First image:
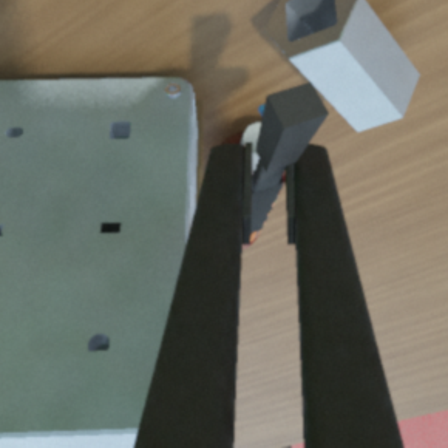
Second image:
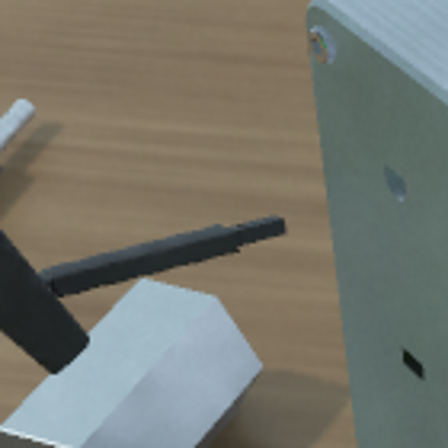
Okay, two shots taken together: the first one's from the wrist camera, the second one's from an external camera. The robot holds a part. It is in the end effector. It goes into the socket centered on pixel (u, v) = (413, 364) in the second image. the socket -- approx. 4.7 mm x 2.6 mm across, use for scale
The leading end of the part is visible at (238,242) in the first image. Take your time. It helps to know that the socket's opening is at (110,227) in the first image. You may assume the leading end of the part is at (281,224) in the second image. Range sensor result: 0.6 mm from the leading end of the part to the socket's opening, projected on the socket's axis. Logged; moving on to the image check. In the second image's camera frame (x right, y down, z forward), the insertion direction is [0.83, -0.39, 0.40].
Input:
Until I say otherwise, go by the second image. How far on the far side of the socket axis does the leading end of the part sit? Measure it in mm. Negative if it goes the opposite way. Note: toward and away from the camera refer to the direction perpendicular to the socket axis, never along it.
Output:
21

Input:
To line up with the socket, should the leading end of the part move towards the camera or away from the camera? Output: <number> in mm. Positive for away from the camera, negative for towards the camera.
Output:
-21

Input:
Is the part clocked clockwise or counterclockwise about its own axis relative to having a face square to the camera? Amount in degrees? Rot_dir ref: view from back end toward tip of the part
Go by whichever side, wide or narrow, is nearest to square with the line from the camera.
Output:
Unclear from this view: probably between 41° clockwise and 6° counterclockwise. I'd look again from closer, or from another side.

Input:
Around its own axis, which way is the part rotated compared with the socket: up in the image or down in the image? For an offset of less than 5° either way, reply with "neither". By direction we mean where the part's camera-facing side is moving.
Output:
Up

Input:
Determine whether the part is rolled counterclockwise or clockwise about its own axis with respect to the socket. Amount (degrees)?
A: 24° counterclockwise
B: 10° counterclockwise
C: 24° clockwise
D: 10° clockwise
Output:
A

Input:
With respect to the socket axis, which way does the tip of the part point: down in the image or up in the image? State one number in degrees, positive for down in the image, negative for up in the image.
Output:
8

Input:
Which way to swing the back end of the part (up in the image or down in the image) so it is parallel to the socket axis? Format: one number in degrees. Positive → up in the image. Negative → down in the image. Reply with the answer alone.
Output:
-8

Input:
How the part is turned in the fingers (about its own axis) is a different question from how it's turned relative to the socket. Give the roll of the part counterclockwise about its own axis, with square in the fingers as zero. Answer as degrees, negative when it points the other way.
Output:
26

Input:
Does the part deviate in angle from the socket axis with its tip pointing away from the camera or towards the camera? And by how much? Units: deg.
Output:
7° towards

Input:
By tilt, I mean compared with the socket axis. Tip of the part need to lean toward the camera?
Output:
No
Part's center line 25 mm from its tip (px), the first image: (258,196)
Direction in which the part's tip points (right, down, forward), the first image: [-0.20, 0.59, 0.79]
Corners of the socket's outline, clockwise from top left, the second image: (402,347), (422,365), (424,381), (404,363)
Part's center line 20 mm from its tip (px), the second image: (134,261)
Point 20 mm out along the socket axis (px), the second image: (274,427)
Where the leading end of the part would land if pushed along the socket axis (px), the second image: (285,222)
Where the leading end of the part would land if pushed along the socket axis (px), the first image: (238,243)

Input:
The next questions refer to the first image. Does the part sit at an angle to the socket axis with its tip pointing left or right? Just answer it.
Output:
Left

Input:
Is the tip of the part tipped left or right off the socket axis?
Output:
Left
